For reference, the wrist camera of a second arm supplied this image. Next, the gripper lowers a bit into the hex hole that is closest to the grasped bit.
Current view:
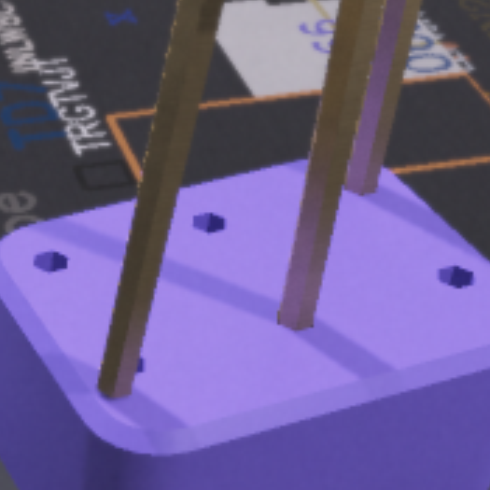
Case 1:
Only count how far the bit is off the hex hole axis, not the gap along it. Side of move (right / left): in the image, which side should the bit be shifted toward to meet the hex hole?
Right
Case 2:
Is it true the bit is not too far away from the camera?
Yes
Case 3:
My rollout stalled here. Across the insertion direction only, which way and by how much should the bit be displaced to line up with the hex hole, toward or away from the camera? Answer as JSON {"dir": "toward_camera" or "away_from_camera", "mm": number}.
{"dir": "away_from_camera", "mm": 5.2}
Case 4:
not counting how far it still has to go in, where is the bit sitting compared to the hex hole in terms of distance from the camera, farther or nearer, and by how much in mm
nearer, 5.2 mm
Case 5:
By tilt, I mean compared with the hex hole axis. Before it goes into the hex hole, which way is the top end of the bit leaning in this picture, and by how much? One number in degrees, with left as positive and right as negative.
-5°
